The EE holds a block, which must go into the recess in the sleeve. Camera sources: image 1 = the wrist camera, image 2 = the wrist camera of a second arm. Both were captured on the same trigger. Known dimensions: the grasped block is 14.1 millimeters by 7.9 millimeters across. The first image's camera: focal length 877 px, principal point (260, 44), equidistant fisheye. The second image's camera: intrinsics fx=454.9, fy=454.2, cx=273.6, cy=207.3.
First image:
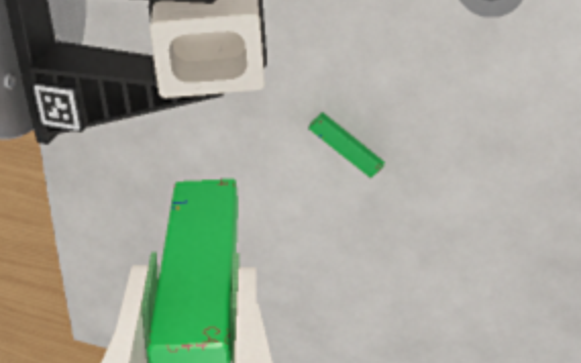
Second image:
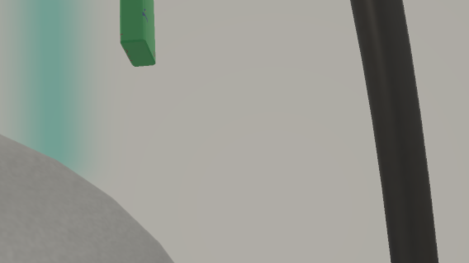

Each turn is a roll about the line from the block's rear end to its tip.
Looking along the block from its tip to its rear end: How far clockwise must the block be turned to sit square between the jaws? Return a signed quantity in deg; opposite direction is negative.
-4
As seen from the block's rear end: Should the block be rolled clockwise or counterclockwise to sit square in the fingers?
clockwise
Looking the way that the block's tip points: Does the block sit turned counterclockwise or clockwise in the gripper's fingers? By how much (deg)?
4 degrees counterclockwise
